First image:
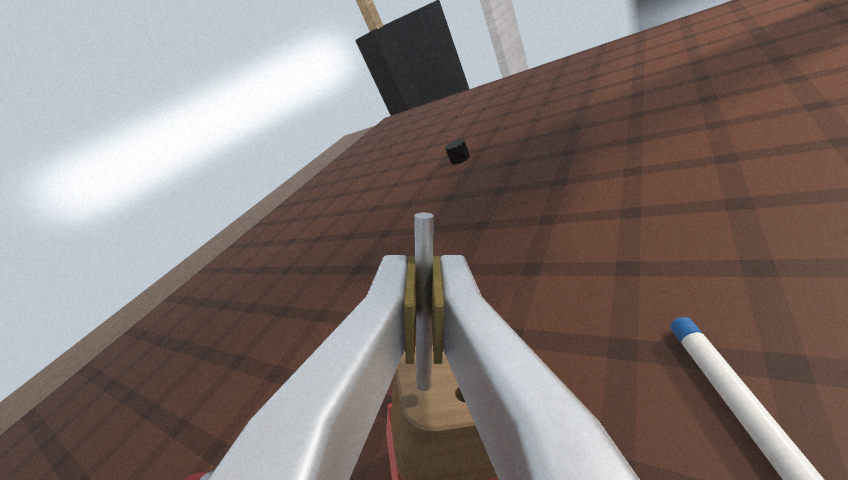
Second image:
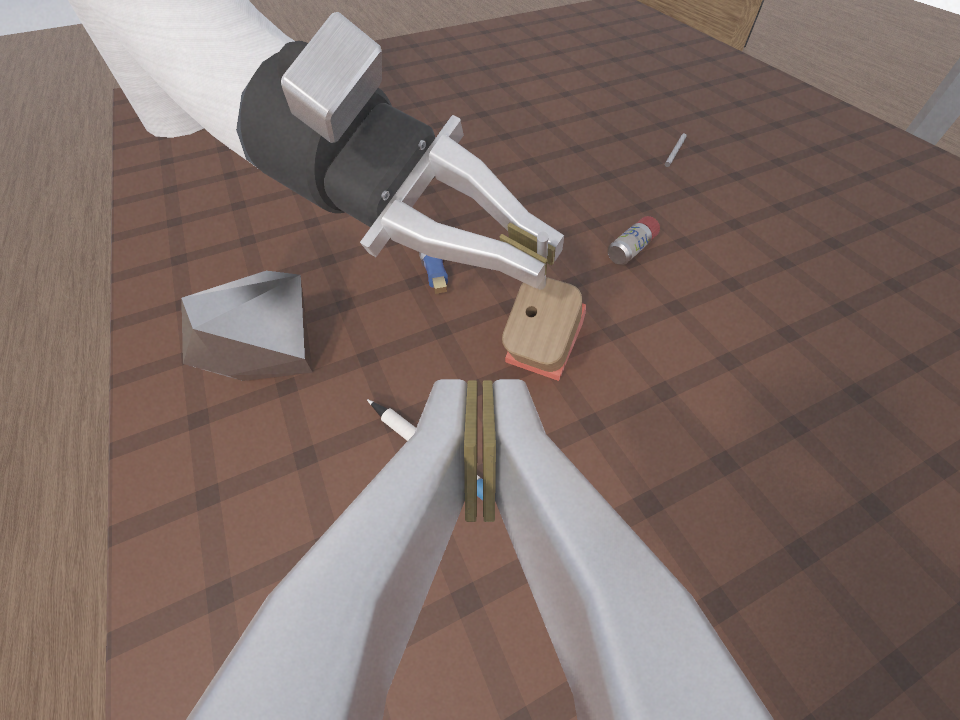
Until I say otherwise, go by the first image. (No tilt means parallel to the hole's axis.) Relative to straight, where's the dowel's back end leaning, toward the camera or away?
It's leaning away from the camera.
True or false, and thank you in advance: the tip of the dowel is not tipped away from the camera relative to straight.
True
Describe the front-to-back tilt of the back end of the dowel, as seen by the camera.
Leaning away from the camera
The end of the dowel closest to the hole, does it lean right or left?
It leans right.
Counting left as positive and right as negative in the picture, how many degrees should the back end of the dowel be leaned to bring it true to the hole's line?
-5°
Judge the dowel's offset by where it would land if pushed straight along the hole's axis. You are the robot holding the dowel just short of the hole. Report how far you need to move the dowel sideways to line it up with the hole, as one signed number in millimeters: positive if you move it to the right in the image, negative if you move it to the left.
+14.8 mm
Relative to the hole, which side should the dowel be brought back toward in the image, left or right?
Right
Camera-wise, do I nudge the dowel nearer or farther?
farther
